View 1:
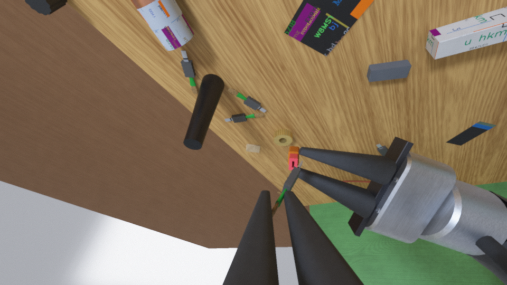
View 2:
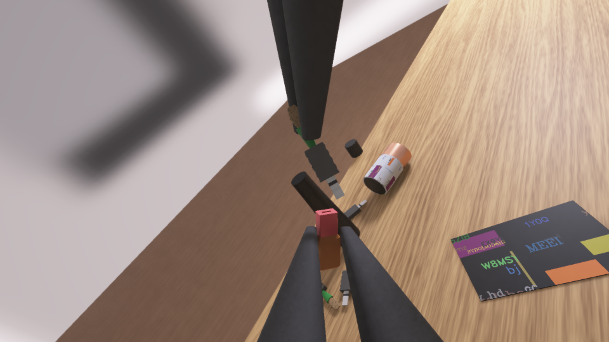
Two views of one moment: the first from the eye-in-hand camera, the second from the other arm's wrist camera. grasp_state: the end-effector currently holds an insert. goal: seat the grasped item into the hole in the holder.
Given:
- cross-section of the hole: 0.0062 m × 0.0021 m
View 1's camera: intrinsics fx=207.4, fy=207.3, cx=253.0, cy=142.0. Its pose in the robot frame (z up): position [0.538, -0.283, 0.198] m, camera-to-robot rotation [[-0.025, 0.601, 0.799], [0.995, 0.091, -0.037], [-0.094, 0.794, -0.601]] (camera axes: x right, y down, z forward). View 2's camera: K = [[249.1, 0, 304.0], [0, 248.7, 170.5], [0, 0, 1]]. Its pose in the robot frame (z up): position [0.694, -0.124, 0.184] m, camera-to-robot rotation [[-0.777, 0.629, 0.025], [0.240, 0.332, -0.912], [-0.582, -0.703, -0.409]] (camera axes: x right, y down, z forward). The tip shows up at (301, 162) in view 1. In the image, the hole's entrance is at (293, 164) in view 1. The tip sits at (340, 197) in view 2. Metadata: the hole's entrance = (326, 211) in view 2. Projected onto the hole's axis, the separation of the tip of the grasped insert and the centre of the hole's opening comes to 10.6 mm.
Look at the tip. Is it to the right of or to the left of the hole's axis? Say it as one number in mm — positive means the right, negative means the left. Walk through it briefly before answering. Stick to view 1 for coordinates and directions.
Tip at (301, 162), hole at (293, 164)
Gap along the axis ≈ 10.6 mm
Pushed straight in, it lands at (301, 158)
Its miss has a component of 8.3 px to the right
Scale that way ≈ 1.11 px/mm
Offset = 8.3 / 1.11 = 7.5 mm
=> 7.5

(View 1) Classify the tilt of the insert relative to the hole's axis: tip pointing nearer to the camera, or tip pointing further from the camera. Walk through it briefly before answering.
Tip at (301, 162)
50 mm back along its center line: (276, 206)
If it were straight, that would be at (302, 190)
The difference has a component of 23.3 px further from the camera
At about 1.33 px/mm, that's 23.3 / 1.33 = 17.5 mm
Its back end leans asin(17.5 / 50) = 20° that way, so its tip points nearer to the camera
=> Nearer

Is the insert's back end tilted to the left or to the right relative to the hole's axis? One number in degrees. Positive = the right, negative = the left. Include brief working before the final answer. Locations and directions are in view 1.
Tip at (301, 162)
50 mm back along its center line: (276, 206)
If it were straight, that would be at (302, 190)
The difference has a component of 26.6 px to the left
At about 1.52 px/mm, that's 26.6 / 1.52 = 17.5 mm
Its back end leans asin(17.5 / 50) = 20° that way, so its tip points to the right
=> -20

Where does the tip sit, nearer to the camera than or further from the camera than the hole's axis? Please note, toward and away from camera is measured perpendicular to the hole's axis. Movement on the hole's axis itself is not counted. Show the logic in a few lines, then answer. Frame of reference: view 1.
View 1: tip at (301, 162), hole at (293, 164)
View 2: tip at (340, 197), hole at (326, 211)
Let g be the gap along the axis, d the offset away from view 1's camera, and s the offset to the right in view 1
s ≈ 7.5 mm
In view 1 it looks -2.1 mm out along the axis: 0.36 g + 0.93 d - 0.05 s = -2.1
In view 2 it looks 8.3 mm out along the axis: 0.93 g - 0.15 d - 0.33 s = 8.3
Solving: g = 10.6 mm, d = -6.0 mm
=> Nearer
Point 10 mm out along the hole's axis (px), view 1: (292, 168)
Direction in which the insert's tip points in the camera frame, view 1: [0.51, -0.55, 0.66]
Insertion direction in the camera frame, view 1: [0.21, -0.26, 0.94]
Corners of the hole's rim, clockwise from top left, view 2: (321, 211), (330, 210), (331, 211), (322, 213)
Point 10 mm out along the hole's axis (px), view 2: (326, 196)
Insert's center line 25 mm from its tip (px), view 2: (320, 159)
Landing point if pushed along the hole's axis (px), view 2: (340, 214)
